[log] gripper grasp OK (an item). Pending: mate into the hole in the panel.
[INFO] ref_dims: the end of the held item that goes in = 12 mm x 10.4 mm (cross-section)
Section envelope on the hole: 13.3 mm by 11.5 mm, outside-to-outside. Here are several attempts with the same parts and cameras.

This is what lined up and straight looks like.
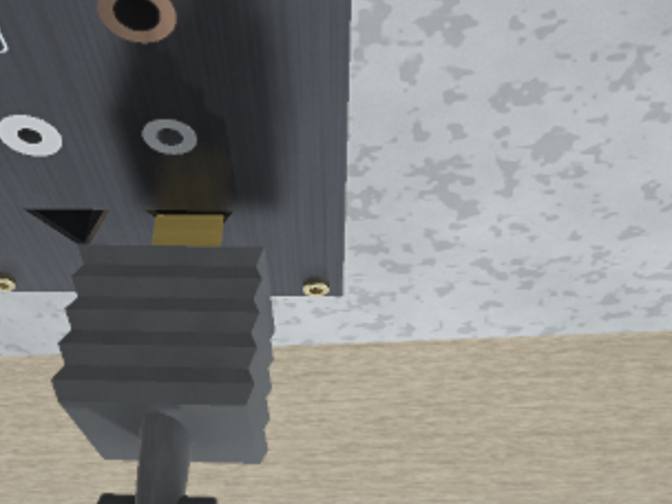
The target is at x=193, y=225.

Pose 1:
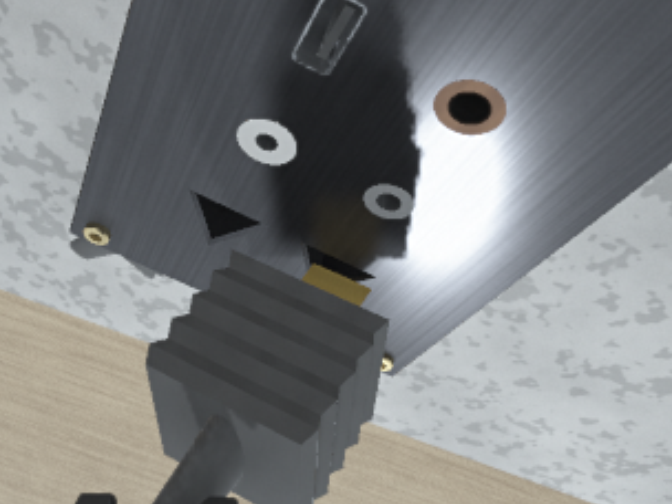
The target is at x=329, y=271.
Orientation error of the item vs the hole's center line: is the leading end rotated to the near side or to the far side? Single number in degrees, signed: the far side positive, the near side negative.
4

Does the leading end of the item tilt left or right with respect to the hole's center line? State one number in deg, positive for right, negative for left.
16

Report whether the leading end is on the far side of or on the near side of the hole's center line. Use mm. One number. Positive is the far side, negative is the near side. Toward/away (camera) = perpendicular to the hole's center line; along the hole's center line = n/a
0.6

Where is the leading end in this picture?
x=341, y=288

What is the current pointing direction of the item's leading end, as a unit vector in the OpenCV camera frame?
[0.50, -0.66, 0.56]

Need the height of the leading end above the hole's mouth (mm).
2.4

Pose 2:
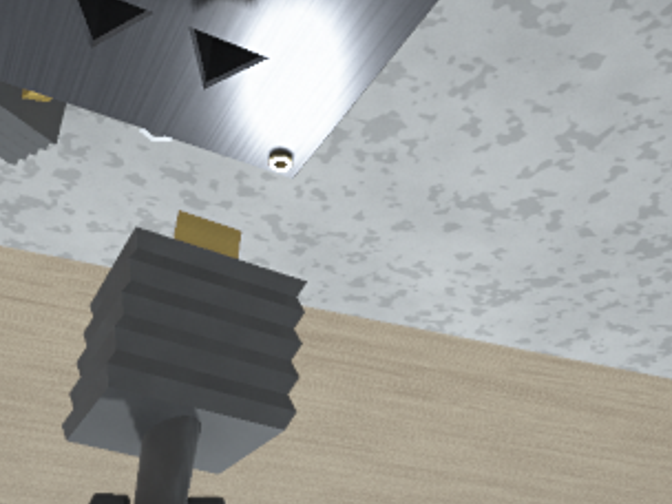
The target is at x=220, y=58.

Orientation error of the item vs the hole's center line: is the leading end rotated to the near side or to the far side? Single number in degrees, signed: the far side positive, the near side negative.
1

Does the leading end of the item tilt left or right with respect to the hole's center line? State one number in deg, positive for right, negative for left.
2

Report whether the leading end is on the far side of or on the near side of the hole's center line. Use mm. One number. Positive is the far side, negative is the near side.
13.5

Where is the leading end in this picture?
x=203, y=229

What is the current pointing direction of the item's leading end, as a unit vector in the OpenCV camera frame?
[0.08, -0.87, 0.49]

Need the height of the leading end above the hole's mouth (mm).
28.1

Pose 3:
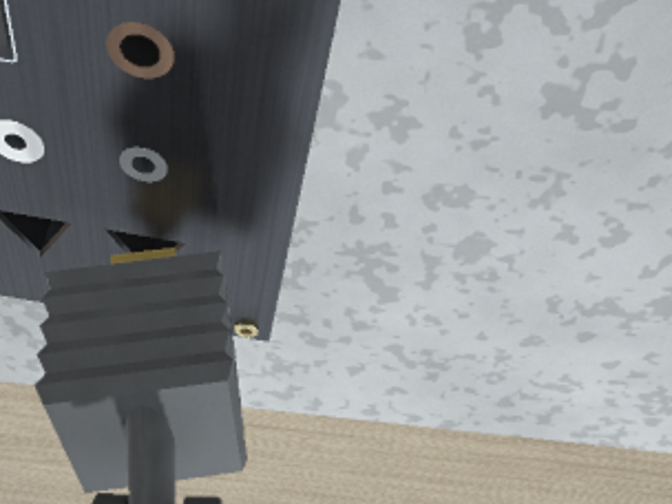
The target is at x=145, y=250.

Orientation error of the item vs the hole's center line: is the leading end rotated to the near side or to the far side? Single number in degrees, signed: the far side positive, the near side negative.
10

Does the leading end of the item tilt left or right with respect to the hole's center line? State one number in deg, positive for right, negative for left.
-12

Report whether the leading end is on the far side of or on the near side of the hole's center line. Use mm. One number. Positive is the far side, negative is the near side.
-1.9

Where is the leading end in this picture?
x=146, y=263

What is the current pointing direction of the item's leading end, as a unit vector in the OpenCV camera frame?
[-0.14, -0.75, 0.65]

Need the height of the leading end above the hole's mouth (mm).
4.3

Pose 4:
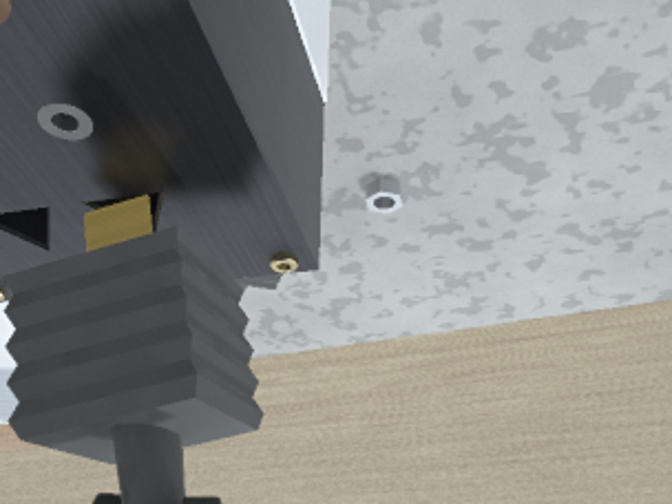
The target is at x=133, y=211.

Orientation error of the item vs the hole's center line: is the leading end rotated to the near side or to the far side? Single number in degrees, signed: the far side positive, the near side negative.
-4

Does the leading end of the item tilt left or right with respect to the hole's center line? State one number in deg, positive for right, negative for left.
-13

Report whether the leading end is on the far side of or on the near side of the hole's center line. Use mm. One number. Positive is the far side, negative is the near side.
-2.6

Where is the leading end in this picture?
x=125, y=211

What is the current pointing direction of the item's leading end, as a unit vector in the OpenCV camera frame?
[-0.17, -0.92, 0.36]

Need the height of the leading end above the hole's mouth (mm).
2.0

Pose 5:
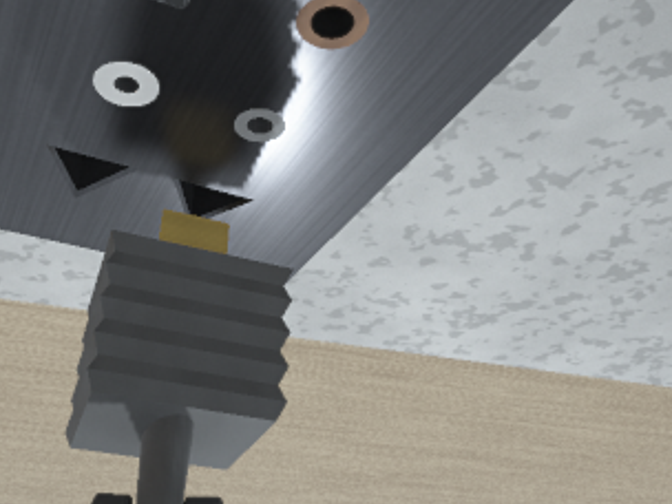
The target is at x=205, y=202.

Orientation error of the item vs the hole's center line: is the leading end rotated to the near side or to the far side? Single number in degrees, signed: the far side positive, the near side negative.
1

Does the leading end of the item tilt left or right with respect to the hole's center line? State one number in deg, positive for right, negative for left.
3

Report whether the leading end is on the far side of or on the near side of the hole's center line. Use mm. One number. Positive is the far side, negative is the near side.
-0.8

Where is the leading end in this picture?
x=192, y=225

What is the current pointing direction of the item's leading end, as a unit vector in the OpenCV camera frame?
[0.04, -0.88, 0.48]

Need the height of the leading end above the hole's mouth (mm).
5.7

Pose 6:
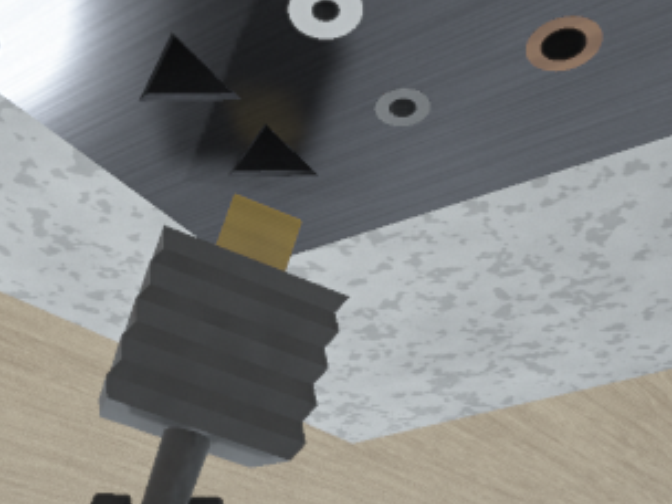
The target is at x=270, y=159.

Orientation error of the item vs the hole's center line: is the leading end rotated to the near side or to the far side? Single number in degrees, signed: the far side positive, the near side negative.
-11

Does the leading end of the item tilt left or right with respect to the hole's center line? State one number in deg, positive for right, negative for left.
14

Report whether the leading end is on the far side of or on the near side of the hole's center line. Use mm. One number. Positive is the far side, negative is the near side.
6.5

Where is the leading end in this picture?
x=264, y=213

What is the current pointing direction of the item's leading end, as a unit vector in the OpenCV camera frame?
[0.29, -0.91, 0.30]

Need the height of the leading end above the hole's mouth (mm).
6.2

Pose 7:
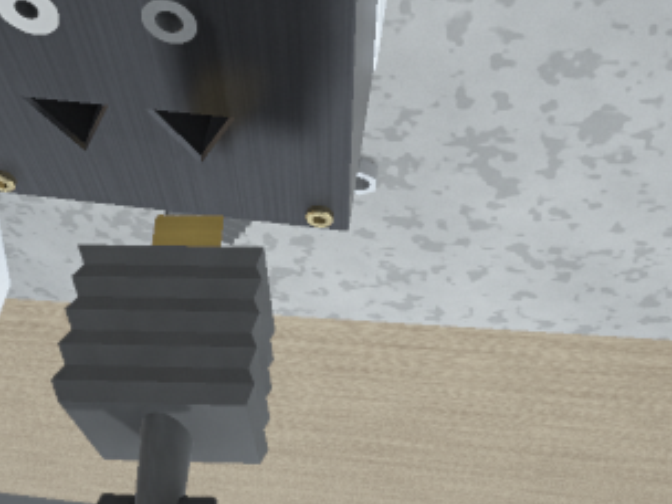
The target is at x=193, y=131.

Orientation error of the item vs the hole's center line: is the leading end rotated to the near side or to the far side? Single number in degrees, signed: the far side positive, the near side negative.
2

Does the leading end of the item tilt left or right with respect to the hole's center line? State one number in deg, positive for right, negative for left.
-6

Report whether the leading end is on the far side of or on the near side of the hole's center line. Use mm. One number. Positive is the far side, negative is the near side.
12.1

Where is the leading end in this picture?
x=192, y=225

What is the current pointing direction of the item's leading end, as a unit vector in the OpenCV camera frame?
[0.04, -0.88, 0.48]

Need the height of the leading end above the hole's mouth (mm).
10.9
